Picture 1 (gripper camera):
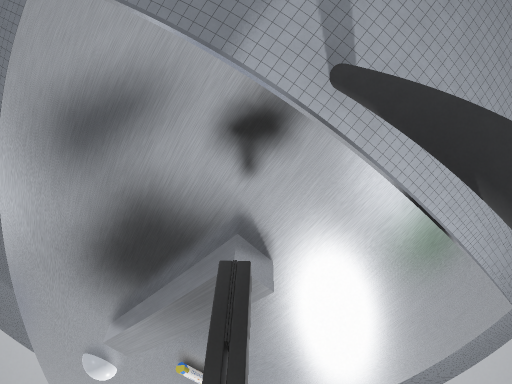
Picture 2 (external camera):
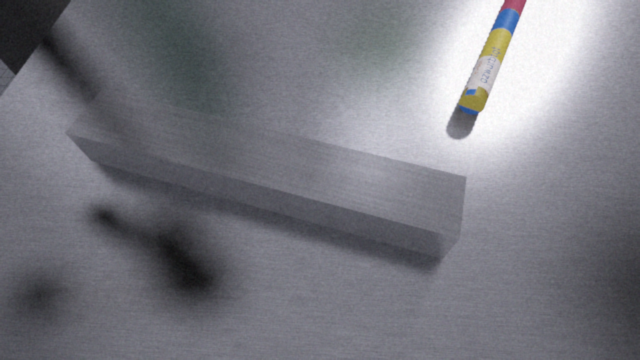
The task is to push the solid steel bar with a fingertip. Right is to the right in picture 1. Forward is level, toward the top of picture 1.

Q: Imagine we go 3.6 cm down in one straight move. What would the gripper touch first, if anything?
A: Nothing
